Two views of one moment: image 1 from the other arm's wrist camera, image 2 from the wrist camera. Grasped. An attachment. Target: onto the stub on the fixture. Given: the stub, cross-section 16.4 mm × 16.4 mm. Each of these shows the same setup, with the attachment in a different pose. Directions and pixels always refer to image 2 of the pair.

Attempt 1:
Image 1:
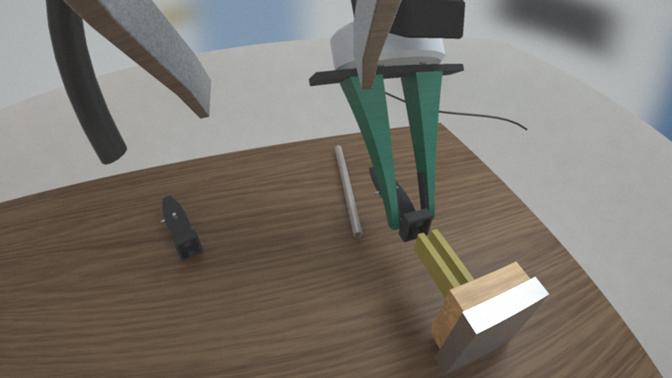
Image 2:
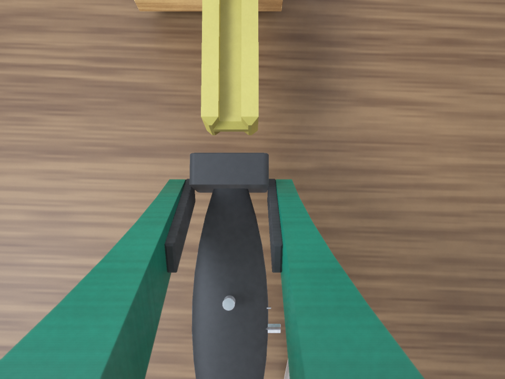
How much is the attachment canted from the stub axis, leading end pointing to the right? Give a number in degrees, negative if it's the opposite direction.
0
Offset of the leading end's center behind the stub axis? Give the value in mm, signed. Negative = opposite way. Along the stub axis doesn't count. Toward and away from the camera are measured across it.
0.0
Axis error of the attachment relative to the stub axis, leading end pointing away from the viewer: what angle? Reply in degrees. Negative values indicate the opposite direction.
0
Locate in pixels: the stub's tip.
[231, 130]
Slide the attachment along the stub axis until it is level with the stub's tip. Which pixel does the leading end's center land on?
[231, 130]

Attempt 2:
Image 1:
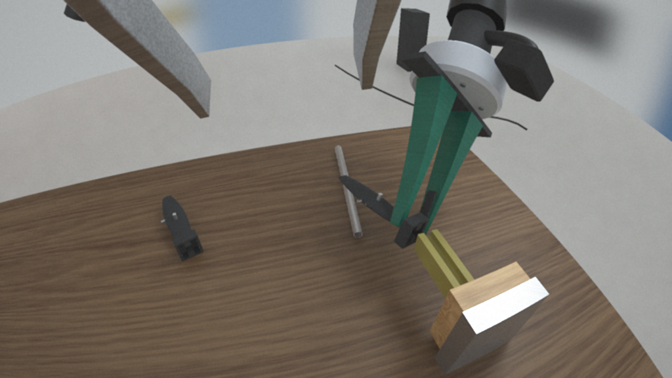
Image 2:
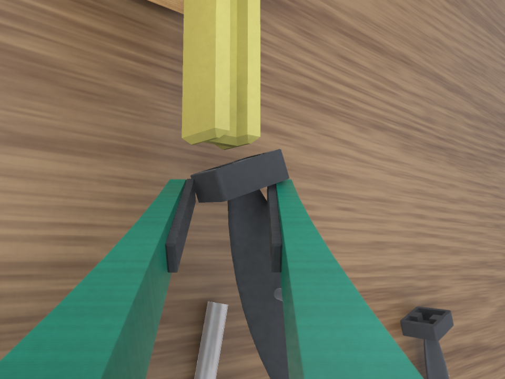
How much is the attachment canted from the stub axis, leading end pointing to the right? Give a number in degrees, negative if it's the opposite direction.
-17
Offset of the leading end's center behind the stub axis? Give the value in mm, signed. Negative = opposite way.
+2.2
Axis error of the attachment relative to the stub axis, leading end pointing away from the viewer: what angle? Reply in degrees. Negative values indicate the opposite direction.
-11
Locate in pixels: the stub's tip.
[220, 144]
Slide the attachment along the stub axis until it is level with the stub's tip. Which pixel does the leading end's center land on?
[234, 145]

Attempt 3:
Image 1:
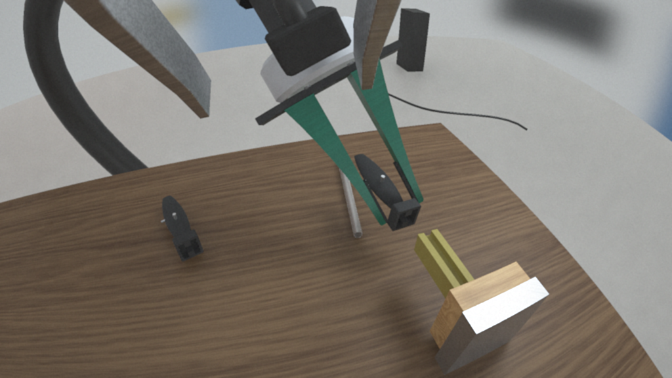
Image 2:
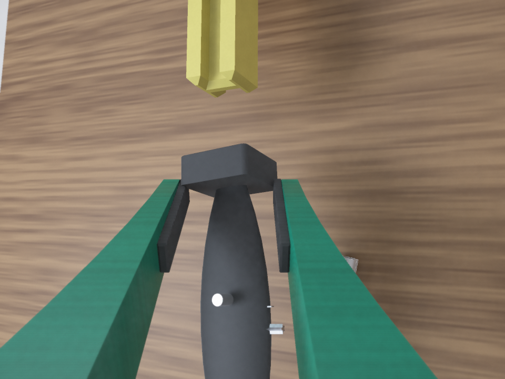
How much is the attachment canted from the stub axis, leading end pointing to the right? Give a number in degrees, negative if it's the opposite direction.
-2
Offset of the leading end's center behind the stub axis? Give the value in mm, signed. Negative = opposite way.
-1.1
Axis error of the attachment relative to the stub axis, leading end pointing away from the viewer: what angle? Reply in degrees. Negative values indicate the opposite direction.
+7
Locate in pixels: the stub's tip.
[222, 89]
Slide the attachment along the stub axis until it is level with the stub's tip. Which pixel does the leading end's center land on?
[231, 88]

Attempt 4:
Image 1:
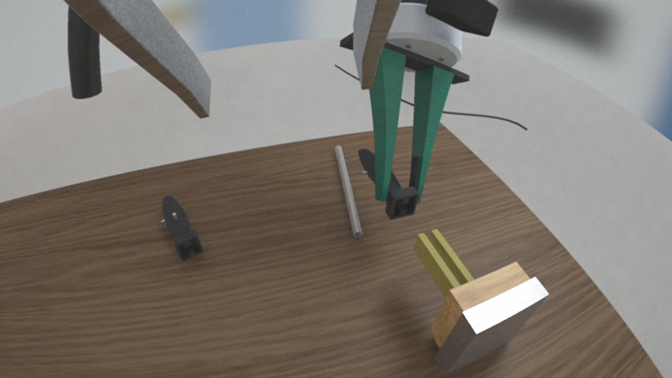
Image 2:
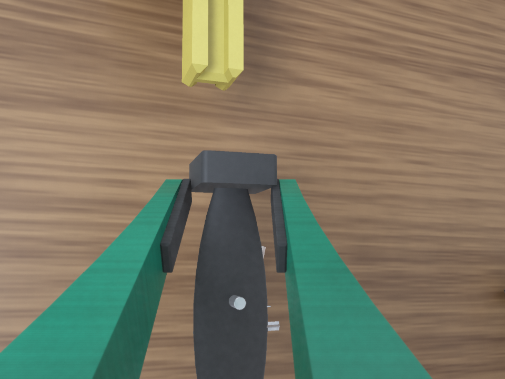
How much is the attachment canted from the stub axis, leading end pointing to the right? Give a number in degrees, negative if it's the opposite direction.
0
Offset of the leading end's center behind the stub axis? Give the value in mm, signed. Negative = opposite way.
-7.3
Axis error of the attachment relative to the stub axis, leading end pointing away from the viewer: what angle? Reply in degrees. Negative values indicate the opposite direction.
0
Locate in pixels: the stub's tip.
[211, 82]
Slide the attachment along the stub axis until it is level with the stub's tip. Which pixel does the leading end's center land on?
[231, 73]
